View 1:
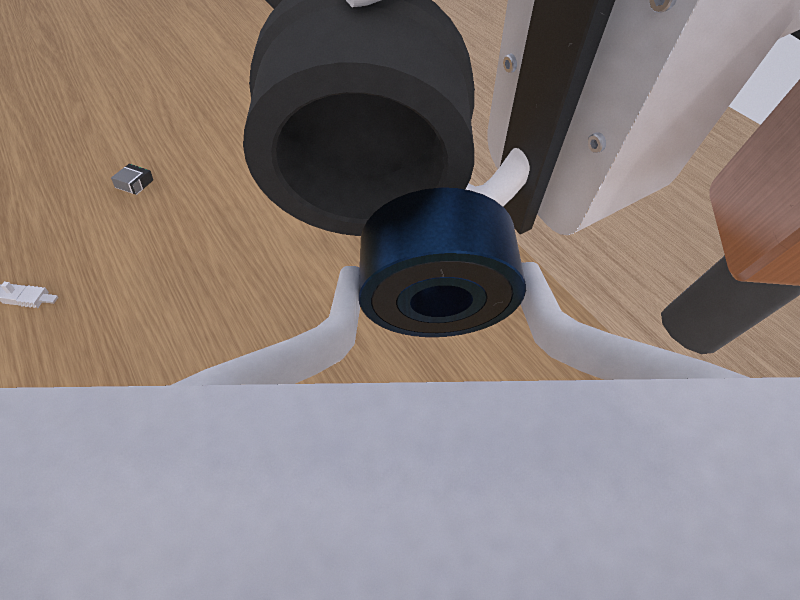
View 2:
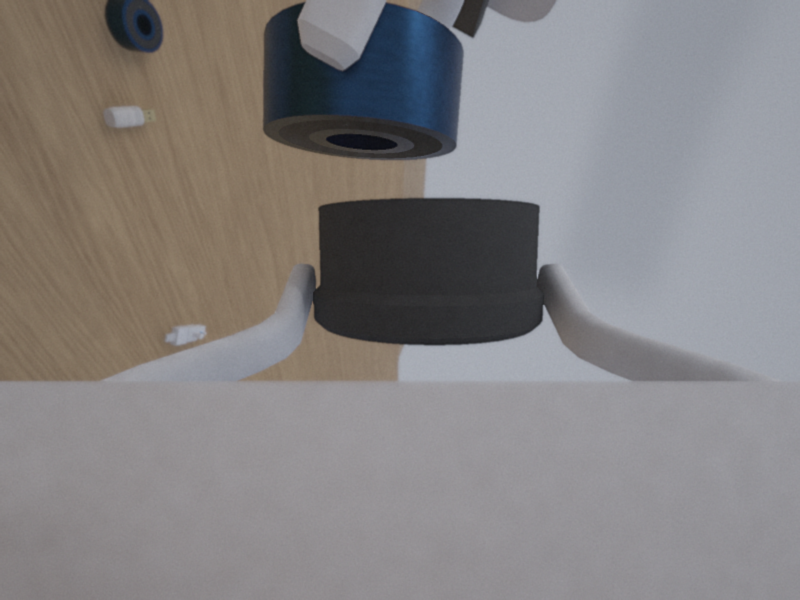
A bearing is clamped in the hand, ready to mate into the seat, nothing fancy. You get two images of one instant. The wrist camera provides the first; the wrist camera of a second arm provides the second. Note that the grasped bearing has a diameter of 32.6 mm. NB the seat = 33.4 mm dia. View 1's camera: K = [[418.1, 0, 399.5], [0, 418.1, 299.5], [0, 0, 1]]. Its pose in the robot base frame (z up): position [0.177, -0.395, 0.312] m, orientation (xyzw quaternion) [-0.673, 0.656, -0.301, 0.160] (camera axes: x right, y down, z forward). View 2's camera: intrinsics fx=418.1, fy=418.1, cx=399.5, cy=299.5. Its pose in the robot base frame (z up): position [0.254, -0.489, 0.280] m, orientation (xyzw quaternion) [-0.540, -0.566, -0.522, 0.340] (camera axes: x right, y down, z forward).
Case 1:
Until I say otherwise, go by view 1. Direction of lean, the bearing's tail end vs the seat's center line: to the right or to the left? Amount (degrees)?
Right, 1°
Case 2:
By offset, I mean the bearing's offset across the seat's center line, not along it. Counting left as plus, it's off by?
-16 mm
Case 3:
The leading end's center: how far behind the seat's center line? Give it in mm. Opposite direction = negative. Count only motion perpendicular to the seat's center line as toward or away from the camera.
11
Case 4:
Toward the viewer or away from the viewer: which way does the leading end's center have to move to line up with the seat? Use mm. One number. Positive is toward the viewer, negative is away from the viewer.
11
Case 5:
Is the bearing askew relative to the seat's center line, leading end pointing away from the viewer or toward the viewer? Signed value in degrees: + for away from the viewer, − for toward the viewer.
3
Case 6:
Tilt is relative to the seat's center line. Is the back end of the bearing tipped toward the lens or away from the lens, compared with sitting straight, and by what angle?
Toward the lens, 3°
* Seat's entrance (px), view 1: (361, 170)
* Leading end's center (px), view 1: (436, 243)
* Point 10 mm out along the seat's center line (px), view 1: (359, 209)
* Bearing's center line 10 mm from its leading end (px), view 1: (439, 282)
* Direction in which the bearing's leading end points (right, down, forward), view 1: [-0.02, -0.86, 0.51]
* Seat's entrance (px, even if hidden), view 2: (427, 209)
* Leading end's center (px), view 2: (362, 142)
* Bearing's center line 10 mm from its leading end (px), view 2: (364, 80)
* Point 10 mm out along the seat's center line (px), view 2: (427, 160)
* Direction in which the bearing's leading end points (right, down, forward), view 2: [-0.06, 0.99, 0.15]
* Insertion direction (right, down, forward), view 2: [0.00, 0.99, 0.13]
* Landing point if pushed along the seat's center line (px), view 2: (362, 202)
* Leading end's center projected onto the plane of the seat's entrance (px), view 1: (434, 206)
